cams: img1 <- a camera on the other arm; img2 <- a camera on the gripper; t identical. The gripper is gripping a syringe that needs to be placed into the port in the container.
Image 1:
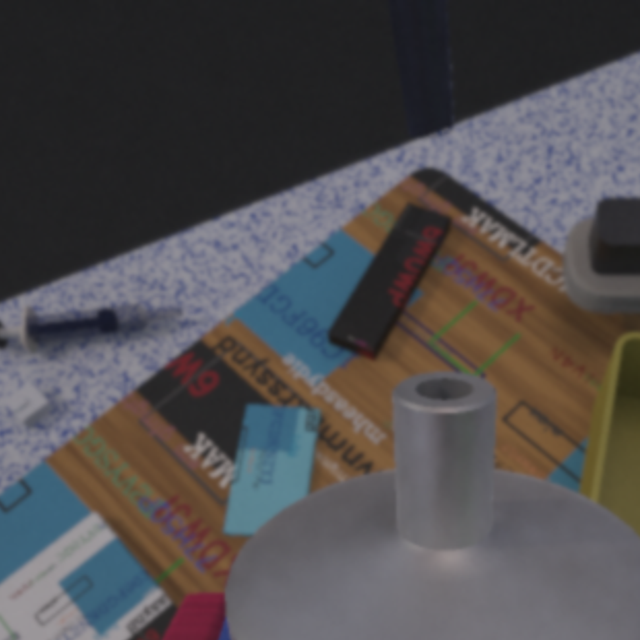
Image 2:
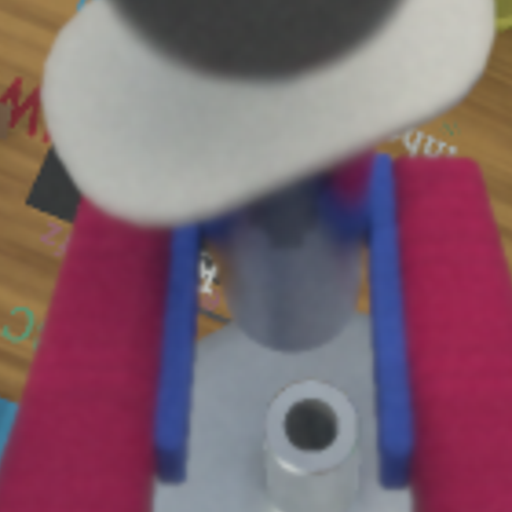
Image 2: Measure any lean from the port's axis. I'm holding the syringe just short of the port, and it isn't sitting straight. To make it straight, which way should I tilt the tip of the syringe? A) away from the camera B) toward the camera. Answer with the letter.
B
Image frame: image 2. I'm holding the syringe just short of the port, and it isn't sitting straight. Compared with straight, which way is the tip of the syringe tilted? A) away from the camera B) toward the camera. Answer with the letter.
A
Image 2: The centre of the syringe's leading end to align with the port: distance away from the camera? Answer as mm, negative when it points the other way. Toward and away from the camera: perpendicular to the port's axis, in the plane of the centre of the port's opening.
0.0
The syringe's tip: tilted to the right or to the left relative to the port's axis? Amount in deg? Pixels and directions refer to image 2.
1° right
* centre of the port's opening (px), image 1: (444, 388)
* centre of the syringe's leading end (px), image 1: (431, 130)
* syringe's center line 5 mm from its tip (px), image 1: (425, 70)
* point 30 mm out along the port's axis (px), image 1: (445, 71)
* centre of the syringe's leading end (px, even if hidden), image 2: (295, 326)
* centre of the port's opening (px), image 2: (311, 424)
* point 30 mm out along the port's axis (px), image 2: (308, 304)
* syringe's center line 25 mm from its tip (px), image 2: (290, 266)
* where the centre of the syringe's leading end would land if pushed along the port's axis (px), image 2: (300, 425)
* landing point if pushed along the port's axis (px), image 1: (433, 387)
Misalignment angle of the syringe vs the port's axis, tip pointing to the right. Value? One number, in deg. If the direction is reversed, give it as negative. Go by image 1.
6
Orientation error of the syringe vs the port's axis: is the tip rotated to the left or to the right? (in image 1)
right
